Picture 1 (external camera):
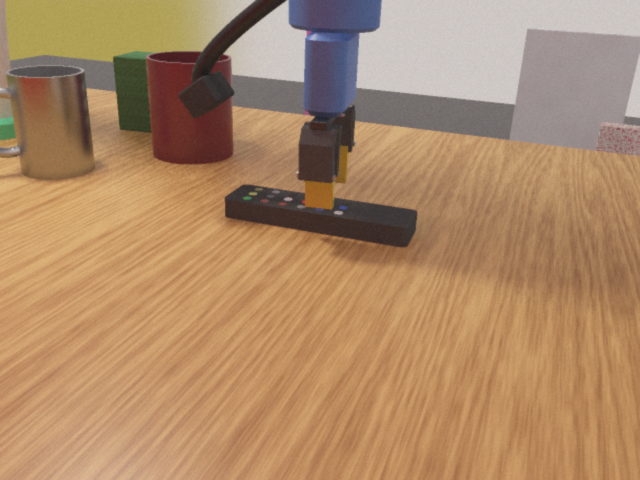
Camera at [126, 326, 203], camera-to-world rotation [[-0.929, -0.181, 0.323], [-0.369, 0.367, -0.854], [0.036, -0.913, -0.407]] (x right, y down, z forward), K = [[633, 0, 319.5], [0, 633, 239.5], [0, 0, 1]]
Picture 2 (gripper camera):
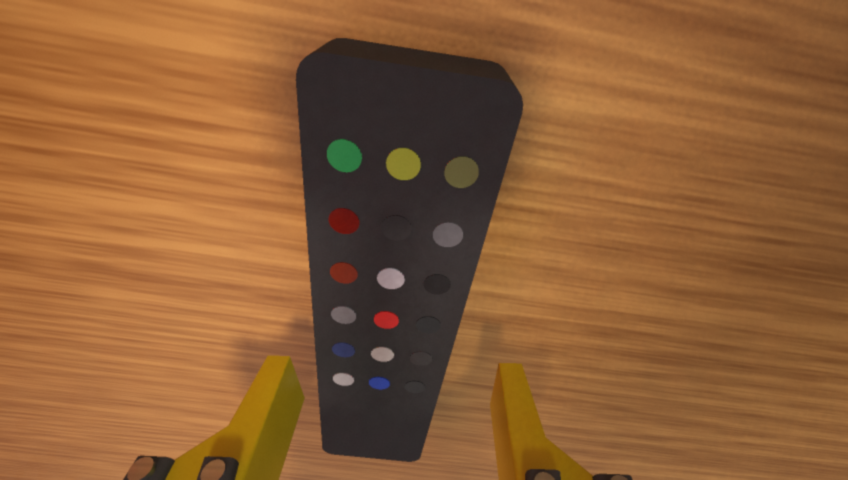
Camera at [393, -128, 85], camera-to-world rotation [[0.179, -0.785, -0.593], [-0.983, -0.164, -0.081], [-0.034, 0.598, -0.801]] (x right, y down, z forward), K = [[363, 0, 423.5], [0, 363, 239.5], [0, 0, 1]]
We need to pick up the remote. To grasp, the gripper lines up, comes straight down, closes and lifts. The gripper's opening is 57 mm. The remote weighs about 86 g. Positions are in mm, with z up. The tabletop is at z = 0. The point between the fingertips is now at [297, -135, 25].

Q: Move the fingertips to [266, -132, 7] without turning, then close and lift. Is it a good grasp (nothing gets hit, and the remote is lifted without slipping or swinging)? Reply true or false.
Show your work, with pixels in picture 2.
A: Open fingertips: [308, 378] and [457, 383]
Their height above the table: 7 mm
Way in: clear.
The fingers overlap it by 10 mm from their tips.
Width at the pads: 43 mm
Once gripped, the pads press on it about 5° from head-on.
Weight: about 86 g
Center of mass: [386, 324], 35 mm horizontally from the middle of where it's gripped
The pads can hold that.
Answer: true

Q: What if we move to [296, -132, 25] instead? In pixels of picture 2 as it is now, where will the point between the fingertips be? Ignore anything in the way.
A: [384, 380]

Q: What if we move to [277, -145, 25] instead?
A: [416, 419]

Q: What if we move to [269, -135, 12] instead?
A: [389, 390]

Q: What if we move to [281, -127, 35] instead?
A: [359, 437]

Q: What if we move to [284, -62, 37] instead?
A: [117, 411]
